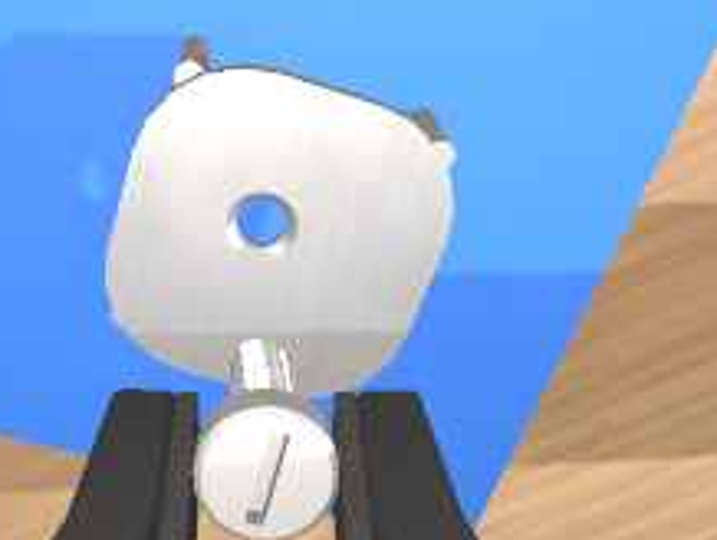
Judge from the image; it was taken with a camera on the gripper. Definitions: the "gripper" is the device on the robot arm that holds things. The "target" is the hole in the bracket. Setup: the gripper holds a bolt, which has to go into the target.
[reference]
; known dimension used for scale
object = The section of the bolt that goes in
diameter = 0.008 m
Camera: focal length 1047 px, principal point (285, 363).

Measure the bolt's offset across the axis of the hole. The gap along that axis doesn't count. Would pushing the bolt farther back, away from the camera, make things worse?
Yes
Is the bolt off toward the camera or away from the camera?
away from the camera
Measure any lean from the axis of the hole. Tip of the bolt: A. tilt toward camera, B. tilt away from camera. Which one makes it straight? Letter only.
A
